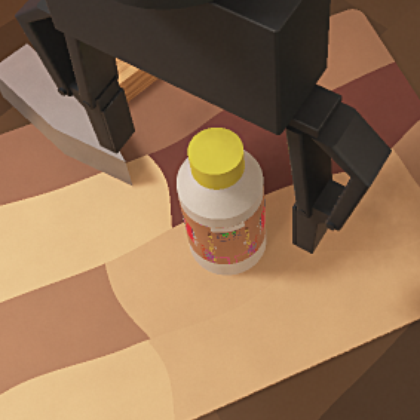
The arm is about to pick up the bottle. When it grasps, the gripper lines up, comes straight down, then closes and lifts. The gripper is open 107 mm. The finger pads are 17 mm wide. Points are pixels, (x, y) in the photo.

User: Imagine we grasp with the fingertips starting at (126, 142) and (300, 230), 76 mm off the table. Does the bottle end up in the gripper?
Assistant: Yes.
